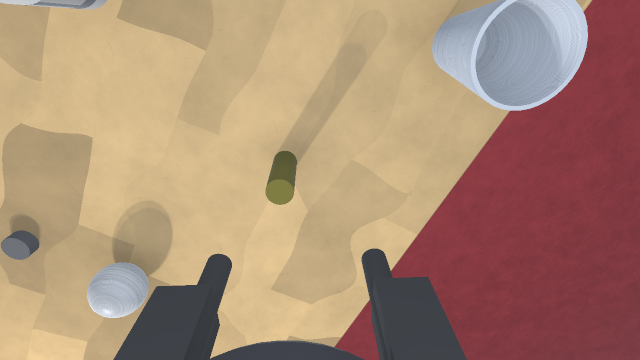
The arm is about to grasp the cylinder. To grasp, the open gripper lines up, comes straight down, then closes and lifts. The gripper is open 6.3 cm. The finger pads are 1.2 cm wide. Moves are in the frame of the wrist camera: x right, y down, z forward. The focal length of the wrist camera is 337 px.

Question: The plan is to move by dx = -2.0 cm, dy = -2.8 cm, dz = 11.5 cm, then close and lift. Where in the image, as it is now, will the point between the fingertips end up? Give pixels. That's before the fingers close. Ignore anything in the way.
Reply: [282, 193]

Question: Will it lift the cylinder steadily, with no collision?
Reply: Yes
